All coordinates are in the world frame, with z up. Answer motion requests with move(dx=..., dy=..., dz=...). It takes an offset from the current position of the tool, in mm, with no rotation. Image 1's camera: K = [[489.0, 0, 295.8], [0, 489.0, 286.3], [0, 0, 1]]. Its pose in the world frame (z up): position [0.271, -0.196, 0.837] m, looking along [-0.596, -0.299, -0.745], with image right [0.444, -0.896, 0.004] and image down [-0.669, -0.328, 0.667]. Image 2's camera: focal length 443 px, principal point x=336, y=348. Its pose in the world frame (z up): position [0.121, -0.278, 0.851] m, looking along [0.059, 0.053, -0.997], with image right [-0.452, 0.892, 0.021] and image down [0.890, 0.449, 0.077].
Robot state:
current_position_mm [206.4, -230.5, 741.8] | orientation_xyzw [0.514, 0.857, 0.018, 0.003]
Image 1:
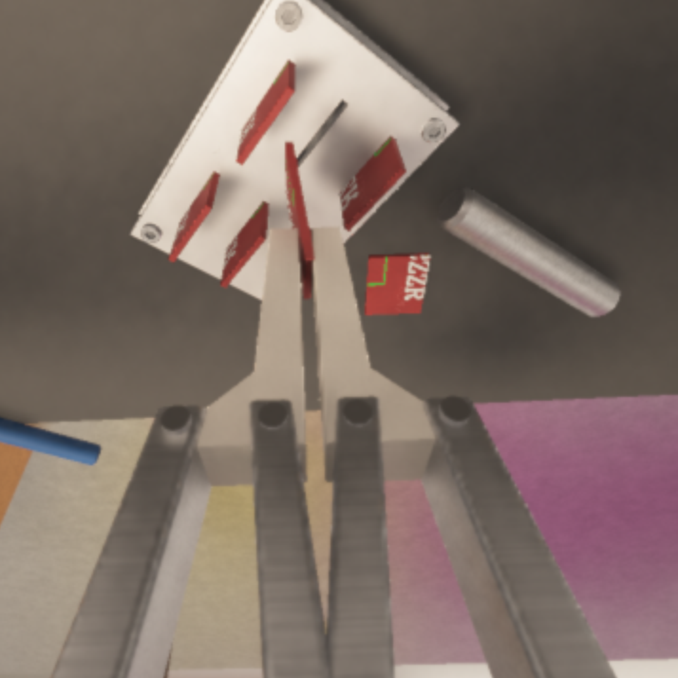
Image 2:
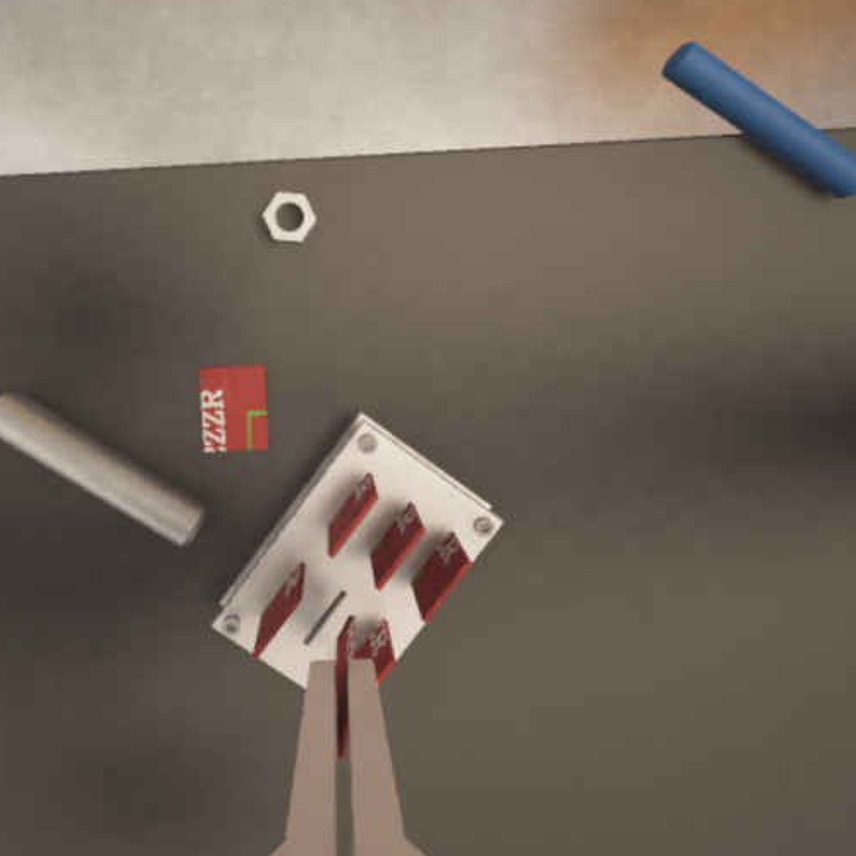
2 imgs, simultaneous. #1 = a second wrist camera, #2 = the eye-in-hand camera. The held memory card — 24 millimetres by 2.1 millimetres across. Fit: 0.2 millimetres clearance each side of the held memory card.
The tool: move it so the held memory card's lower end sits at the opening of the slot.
move(dx=4.4, dy=-7.5, dz=-19.9)
